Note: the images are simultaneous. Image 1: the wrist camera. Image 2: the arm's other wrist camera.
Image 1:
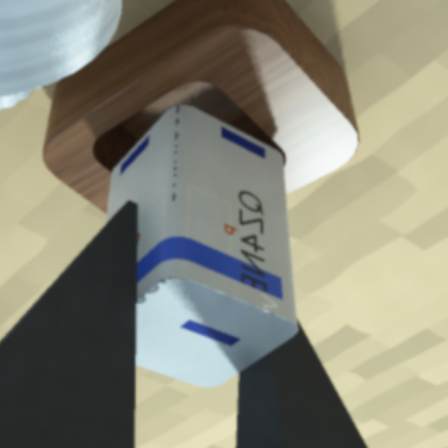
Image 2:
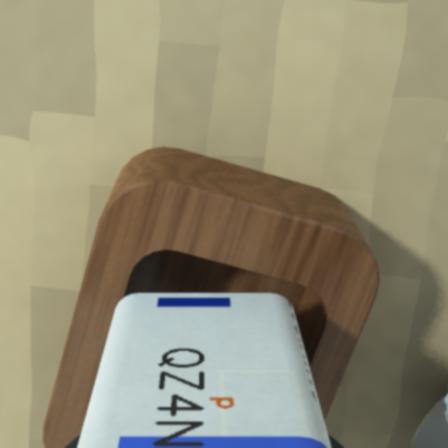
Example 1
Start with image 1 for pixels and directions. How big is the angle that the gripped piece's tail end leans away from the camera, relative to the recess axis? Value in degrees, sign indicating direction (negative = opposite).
1
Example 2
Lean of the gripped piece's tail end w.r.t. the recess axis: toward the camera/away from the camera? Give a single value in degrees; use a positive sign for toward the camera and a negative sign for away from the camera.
-1
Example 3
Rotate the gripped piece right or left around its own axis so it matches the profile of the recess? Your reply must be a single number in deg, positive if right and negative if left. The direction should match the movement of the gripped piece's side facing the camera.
17
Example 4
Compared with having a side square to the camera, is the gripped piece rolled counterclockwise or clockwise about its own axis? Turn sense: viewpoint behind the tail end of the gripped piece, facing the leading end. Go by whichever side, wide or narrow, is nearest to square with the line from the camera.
clockwise
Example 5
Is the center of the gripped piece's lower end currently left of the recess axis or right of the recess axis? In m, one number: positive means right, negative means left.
0.001
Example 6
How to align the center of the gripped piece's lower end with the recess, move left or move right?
left
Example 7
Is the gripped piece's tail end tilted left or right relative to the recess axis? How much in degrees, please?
left, 1 deg
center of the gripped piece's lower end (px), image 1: (196, 167)
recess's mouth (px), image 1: (190, 156)
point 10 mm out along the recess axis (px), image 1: (190, 193)
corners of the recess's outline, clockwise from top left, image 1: (79, 148), (202, 71), (297, 164), (180, 226)
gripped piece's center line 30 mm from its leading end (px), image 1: (194, 296)
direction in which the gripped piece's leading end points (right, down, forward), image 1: [0.00, -0.72, 0.69]
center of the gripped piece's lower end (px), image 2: (204, 371)
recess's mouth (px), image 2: (210, 354)
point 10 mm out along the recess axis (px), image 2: (210, 396)
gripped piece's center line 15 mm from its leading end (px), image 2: (204, 441)
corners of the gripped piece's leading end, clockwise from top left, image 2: (113, 292), (295, 292), (288, 446), (119, 446)
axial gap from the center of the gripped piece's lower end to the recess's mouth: 0.003 m
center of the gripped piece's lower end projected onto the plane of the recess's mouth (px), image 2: (204, 358)
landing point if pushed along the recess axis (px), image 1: (196, 155)
